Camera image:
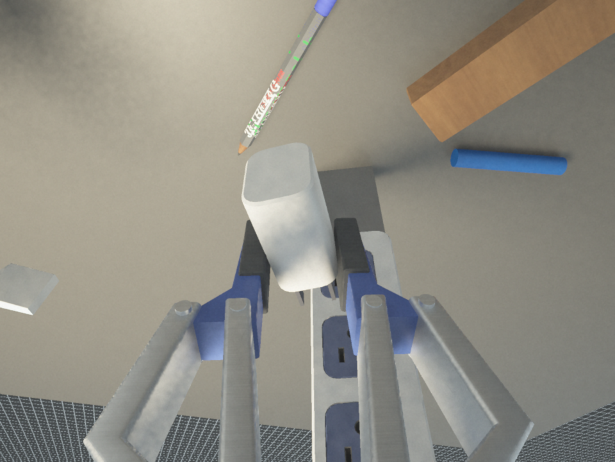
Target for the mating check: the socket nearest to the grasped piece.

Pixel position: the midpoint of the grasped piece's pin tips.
(317, 287)
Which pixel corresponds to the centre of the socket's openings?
(354, 344)
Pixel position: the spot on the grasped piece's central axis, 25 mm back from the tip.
(302, 244)
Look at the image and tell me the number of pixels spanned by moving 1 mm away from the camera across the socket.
1.9
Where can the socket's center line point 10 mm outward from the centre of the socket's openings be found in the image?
(353, 333)
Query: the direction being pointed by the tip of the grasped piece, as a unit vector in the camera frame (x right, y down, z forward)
[0.23, 0.72, 0.65]
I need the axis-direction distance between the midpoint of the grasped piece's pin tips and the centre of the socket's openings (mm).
44.5
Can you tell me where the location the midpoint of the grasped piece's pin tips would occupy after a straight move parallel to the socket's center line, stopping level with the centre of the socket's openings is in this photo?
(327, 342)
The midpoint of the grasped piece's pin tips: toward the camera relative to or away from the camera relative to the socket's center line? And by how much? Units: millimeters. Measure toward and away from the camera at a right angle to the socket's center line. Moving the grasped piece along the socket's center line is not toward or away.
2.8 mm away
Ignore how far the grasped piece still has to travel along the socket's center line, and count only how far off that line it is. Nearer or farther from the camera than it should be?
farther
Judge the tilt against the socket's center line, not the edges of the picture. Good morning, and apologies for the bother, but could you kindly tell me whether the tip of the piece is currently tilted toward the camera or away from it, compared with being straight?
Toward
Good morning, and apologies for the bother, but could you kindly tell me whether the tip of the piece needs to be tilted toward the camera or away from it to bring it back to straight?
Away
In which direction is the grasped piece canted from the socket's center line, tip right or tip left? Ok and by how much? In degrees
5.9° right
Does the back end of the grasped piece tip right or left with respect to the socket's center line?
left
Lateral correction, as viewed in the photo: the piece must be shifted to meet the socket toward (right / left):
Right
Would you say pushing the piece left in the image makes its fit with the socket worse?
Yes
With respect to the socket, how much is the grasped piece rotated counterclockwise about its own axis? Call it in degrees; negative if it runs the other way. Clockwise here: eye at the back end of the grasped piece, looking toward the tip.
2.8
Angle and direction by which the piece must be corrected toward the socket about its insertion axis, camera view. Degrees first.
2.8° clockwise
